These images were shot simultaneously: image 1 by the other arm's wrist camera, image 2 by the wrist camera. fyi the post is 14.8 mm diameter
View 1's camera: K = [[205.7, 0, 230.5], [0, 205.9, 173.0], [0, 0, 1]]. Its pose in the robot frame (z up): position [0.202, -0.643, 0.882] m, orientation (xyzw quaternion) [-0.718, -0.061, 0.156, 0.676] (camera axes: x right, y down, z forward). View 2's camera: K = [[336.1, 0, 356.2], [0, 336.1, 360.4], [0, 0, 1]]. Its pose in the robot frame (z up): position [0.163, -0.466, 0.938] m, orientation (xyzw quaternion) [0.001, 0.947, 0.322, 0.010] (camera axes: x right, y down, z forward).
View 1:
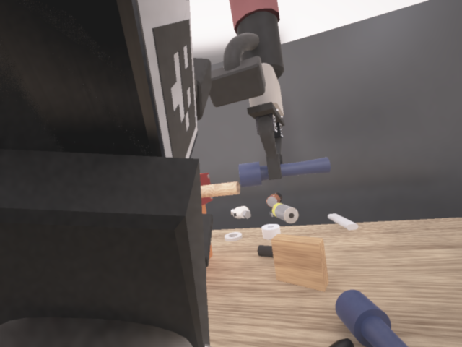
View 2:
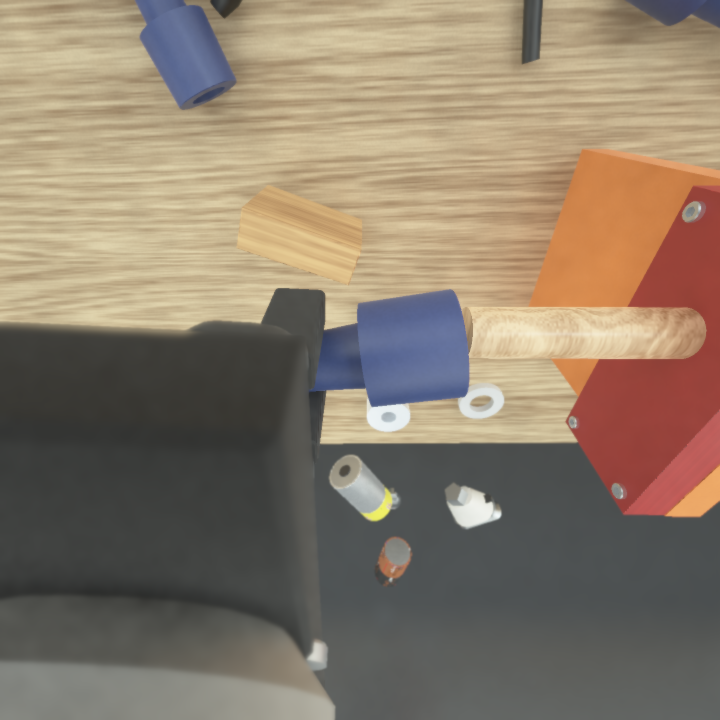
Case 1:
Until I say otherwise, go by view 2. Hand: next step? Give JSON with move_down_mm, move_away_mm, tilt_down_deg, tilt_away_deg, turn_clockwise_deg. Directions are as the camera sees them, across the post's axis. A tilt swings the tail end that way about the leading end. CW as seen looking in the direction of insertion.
{"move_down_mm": -2.9, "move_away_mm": 14.6, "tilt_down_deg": -8, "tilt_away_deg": -6, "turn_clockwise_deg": 0}
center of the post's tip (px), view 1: (238, 187)
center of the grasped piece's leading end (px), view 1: (240, 175)
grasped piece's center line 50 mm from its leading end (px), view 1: (285, 170)
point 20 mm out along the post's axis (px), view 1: (254, 185)
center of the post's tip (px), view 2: (464, 332)
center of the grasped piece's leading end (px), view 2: (456, 343)
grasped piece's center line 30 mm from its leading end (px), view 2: (338, 358)
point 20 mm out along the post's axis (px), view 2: (395, 332)
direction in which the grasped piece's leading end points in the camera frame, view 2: [0.98, -0.13, -0.13]
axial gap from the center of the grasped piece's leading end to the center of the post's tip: 6.2 mm
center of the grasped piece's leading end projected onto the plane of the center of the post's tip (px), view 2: (482, 343)
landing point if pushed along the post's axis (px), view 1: (235, 176)

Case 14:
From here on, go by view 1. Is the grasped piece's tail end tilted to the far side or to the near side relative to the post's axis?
far side
